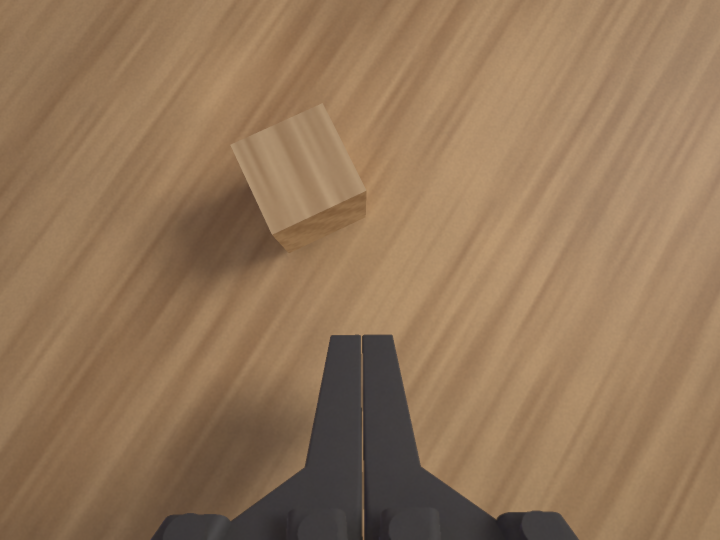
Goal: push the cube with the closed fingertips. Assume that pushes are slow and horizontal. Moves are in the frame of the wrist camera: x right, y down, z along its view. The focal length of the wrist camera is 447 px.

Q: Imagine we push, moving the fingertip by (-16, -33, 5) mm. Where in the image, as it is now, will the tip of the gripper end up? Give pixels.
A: (288, 211)

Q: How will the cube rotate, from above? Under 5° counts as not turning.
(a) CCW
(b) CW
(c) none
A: b

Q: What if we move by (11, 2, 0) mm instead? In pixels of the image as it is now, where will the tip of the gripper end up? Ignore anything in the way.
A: (416, 380)
